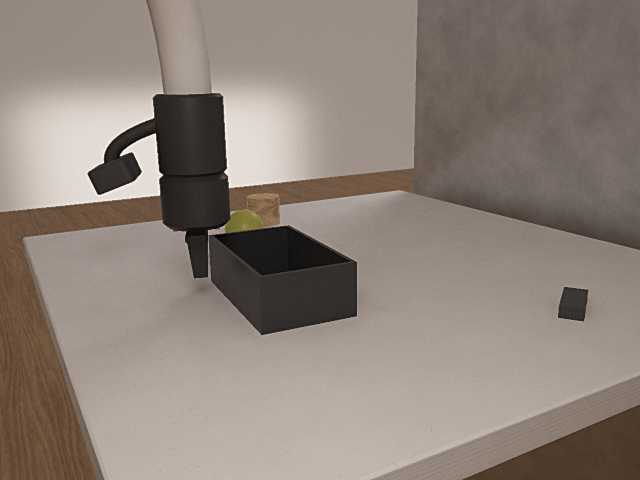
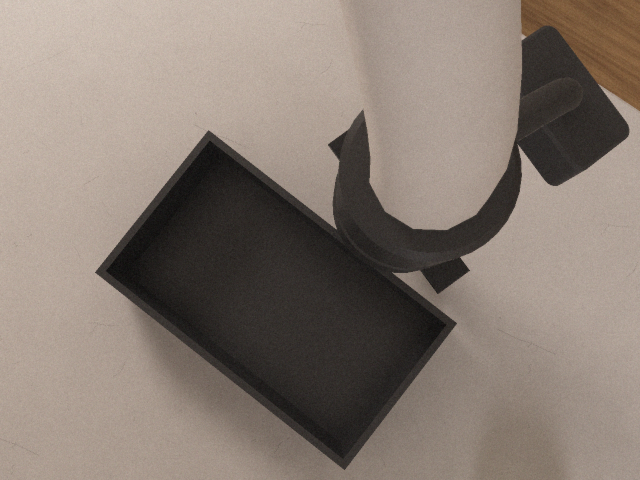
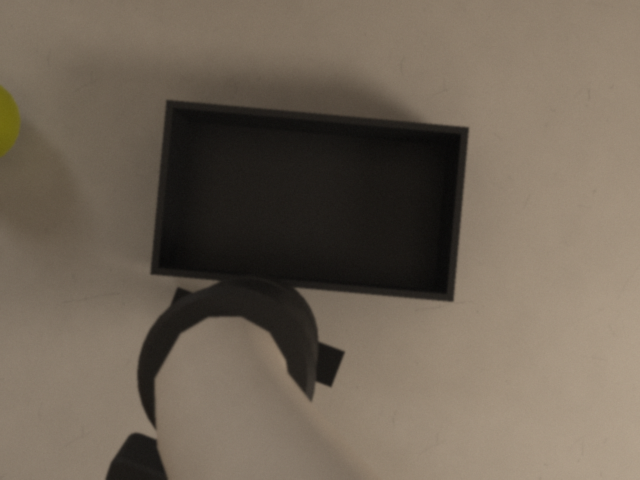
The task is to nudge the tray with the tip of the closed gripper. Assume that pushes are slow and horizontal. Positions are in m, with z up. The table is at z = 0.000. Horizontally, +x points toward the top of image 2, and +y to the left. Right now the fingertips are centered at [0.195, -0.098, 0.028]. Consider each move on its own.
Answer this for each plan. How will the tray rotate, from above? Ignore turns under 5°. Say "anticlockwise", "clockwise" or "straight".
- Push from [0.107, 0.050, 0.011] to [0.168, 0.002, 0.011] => clockwise
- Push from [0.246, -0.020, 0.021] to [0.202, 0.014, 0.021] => anticlockwise
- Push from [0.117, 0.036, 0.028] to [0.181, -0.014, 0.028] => clockwise
